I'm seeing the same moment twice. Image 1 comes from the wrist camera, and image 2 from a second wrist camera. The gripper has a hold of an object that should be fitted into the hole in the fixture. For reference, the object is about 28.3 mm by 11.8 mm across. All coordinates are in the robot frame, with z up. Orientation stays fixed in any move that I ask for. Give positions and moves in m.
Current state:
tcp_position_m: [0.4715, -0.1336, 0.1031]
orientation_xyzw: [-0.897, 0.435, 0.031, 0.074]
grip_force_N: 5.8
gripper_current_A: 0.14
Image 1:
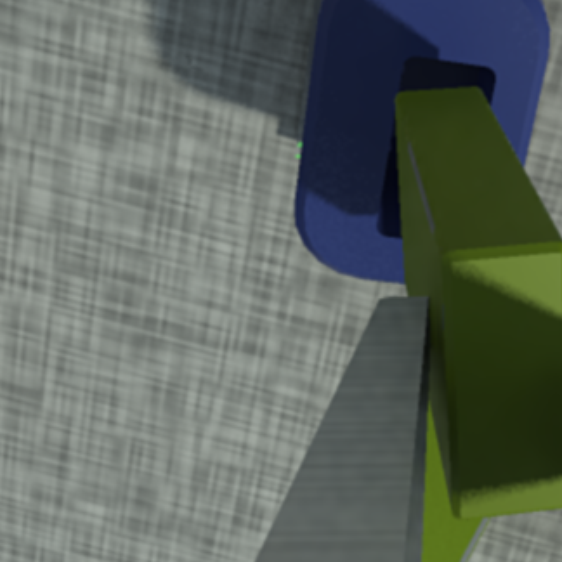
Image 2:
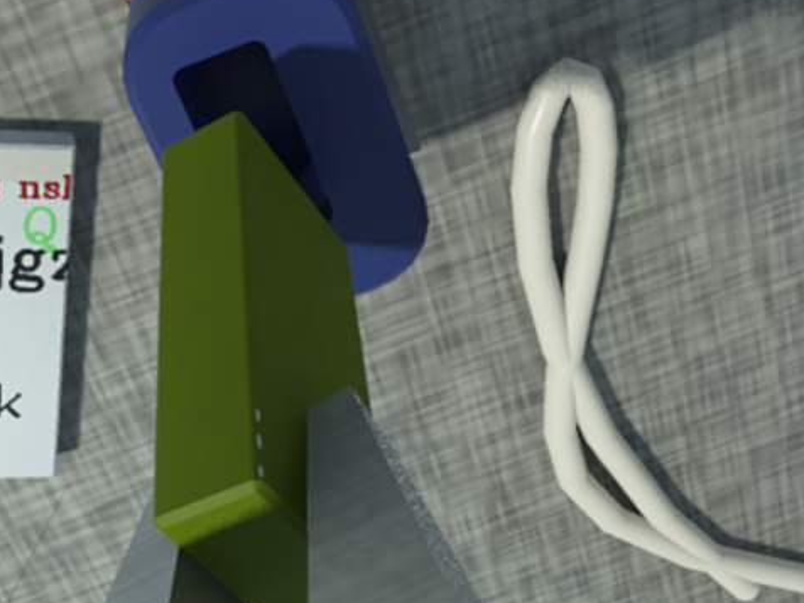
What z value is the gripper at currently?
0.1031 m
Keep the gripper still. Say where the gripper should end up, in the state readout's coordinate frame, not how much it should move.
[0.4715, -0.1336, 0.1031]
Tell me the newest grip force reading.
5.8 N
